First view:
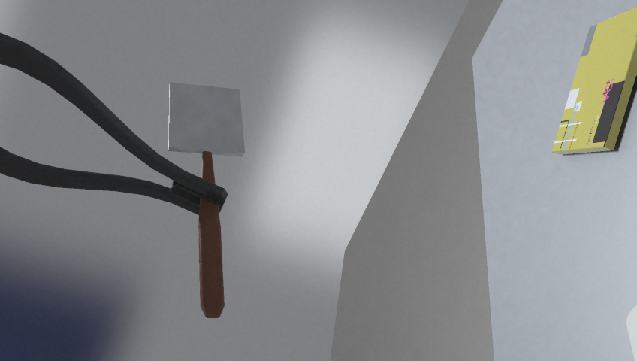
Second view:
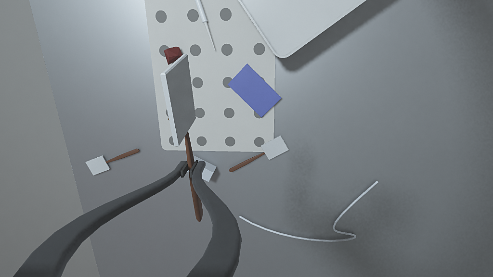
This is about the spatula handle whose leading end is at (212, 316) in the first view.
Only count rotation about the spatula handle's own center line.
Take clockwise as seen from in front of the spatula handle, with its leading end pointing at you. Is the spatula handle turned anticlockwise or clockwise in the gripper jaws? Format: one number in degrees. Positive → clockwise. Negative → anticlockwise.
-8
